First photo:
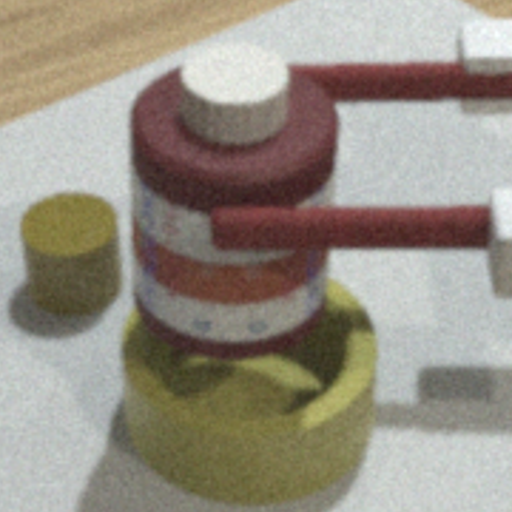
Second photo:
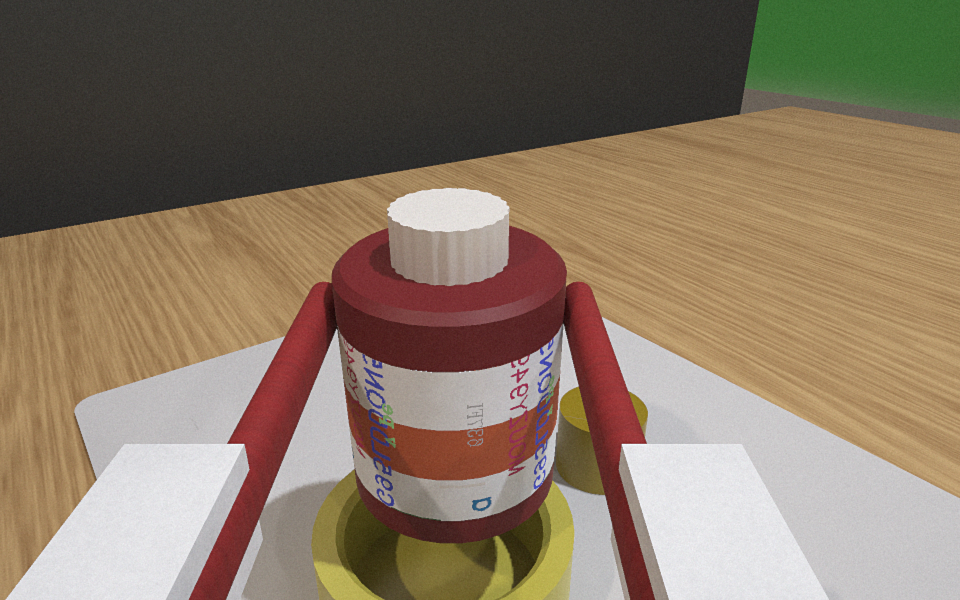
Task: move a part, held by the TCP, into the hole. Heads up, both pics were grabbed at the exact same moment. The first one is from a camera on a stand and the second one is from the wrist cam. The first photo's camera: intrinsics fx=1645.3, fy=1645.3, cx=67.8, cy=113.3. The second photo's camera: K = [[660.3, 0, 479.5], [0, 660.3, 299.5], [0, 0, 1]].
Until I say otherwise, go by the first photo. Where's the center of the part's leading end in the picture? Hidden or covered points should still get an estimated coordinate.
[229, 297]
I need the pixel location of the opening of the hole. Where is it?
[247, 341]
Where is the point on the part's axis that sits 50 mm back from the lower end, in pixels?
[232, 152]
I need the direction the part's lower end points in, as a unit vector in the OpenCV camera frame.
[0.04, 0.80, 0.59]
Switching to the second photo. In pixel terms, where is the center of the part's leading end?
[455, 470]
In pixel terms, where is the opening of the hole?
[444, 521]
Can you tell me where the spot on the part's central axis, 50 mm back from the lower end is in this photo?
[450, 309]
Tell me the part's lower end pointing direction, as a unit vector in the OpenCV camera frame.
[0.00, 0.88, 0.48]
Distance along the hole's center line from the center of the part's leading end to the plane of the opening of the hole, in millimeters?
13.4 mm
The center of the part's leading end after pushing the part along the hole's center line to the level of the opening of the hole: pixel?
[455, 508]
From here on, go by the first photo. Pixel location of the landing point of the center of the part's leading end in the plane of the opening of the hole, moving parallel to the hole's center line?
[230, 333]
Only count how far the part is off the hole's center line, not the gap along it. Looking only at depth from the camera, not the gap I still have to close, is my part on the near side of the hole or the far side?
It's on the far side.
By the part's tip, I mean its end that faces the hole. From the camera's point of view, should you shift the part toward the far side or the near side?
The near side
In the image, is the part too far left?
Yes
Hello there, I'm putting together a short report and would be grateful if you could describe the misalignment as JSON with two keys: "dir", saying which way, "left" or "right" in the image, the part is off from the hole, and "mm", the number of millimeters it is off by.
{"dir": "left", "mm": 4.8}
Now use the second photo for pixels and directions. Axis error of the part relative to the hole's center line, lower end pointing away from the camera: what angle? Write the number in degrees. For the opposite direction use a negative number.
2
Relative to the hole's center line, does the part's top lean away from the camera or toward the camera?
toward
